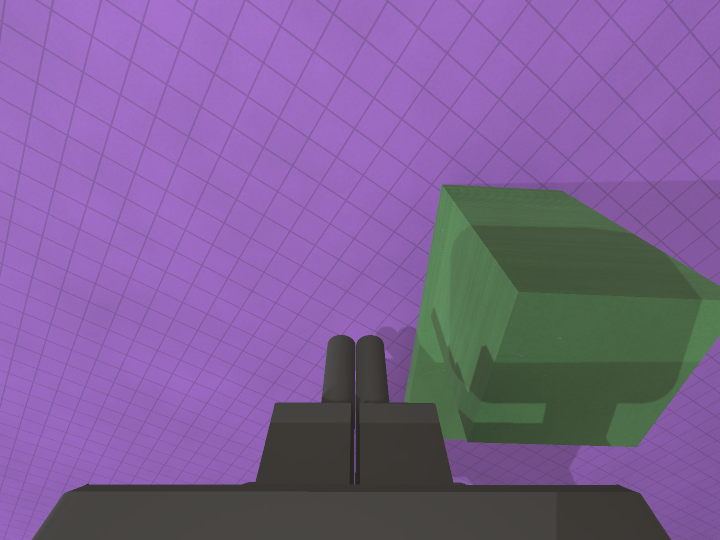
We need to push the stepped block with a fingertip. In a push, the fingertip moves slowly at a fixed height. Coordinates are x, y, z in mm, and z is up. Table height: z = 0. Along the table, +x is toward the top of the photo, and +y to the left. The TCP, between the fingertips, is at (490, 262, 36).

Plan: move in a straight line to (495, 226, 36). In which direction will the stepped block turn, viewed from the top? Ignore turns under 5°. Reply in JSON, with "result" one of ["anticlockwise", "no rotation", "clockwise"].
{"result": "no rotation"}

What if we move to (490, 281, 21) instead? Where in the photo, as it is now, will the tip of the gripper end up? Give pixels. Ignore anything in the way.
(302, 319)

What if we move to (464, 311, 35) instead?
(222, 398)
